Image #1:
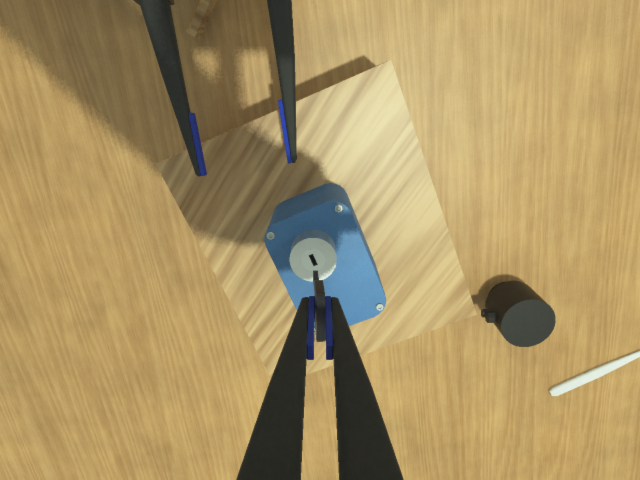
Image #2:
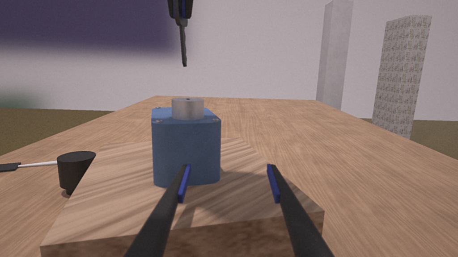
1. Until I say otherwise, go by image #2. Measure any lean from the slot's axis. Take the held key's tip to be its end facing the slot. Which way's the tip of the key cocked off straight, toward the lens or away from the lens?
Away
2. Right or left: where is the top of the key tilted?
left
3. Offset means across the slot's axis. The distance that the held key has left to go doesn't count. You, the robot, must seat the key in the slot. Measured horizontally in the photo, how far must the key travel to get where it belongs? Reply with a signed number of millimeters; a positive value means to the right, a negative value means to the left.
+2 mm
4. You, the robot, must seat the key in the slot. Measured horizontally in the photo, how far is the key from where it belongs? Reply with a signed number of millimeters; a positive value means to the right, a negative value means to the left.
-2 mm
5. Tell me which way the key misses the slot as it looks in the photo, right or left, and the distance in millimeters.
Left, 2 millimeters
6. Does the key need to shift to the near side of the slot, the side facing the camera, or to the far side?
far
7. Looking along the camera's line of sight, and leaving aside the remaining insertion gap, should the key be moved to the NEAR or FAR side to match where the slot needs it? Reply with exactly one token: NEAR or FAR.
FAR
